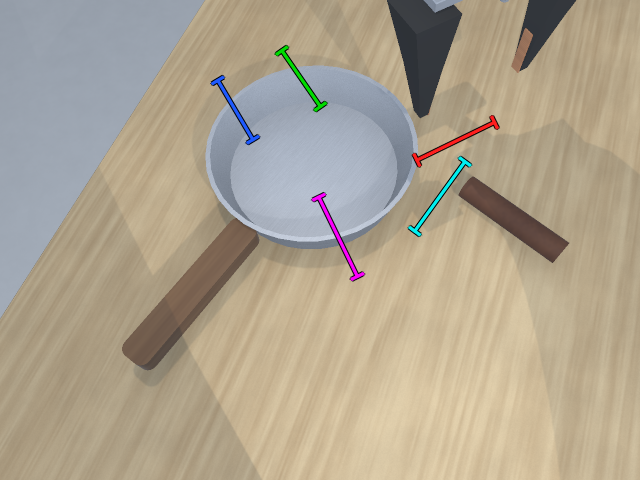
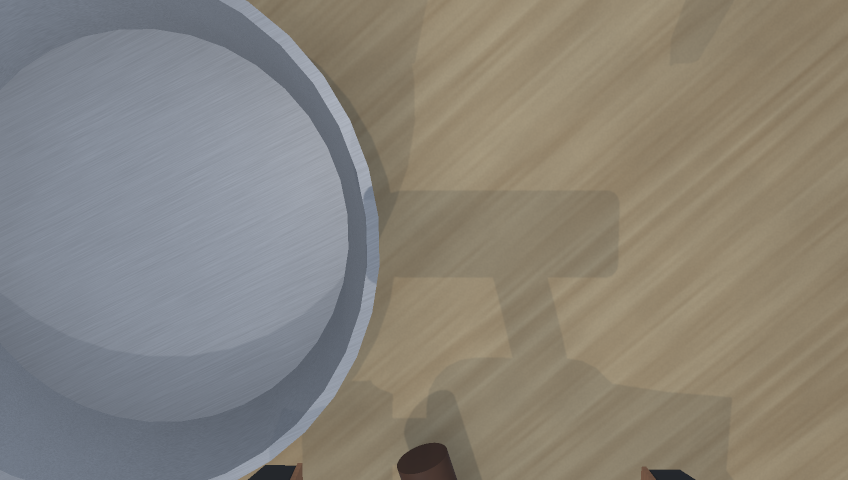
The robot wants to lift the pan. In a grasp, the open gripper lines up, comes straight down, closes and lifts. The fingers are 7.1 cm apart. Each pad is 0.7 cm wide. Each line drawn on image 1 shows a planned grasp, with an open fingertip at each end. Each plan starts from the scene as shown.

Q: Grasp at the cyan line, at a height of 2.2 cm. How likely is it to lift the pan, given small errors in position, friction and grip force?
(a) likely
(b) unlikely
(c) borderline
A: b

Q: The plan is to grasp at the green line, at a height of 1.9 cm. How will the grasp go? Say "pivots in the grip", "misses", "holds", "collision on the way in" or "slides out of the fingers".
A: pivots in the grip
